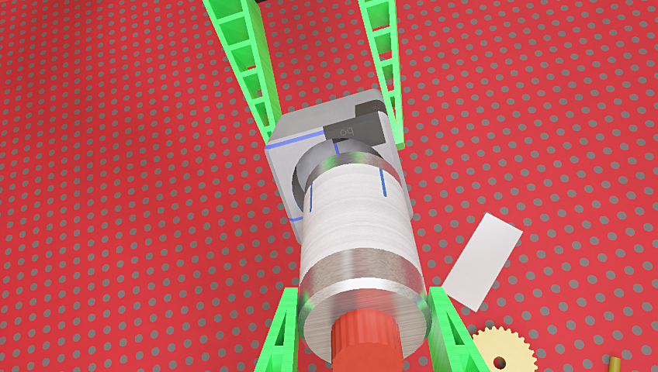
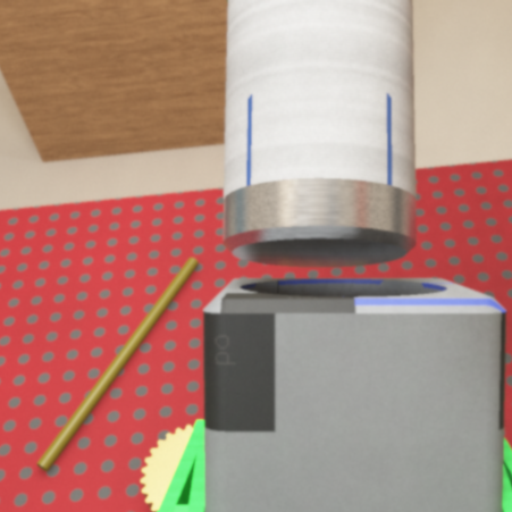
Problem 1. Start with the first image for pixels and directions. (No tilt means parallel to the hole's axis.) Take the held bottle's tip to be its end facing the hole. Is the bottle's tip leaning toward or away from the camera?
It's leaning toward the camera.

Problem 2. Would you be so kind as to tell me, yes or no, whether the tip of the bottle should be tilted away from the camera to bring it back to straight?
Yes

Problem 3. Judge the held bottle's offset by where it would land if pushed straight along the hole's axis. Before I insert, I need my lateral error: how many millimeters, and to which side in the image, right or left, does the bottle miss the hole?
5 mm, right

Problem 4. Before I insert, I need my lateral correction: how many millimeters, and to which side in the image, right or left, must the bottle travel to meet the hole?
5 mm, left

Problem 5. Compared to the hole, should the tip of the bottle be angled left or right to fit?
Right.

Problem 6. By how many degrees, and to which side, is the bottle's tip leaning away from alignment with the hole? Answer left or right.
3 degrees, left

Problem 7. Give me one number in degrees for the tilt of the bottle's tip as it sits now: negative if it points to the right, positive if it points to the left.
+3°

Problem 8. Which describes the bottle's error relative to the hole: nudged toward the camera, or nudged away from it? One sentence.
It's nudged toward the camera.

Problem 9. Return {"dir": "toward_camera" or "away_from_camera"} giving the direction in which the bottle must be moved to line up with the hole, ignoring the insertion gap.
{"dir": "away_from_camera"}
